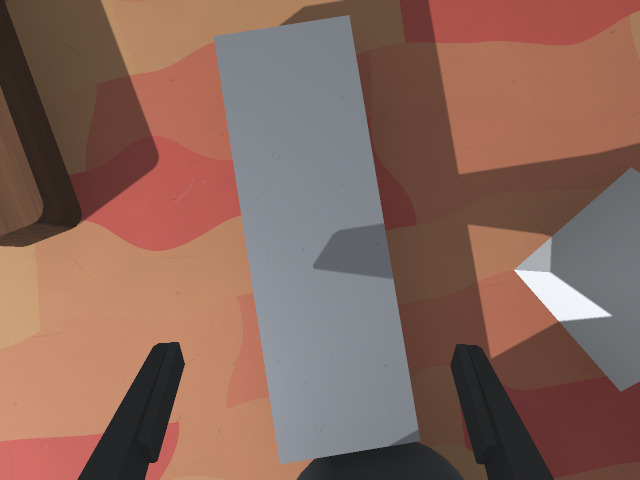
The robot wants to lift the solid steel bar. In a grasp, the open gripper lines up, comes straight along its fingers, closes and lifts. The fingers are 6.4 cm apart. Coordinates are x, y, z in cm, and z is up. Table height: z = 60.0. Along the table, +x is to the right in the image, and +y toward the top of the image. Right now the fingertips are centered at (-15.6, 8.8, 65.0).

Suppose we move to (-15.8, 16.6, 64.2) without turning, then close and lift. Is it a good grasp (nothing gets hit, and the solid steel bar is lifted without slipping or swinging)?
No

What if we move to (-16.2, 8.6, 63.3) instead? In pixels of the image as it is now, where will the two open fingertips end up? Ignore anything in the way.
(177, 348) and (411, 349)

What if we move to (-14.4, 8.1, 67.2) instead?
(208, 412) and (546, 414)

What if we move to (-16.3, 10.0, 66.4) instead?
(125, 310) and (433, 312)

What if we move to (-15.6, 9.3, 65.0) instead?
(182, 331) and (452, 333)
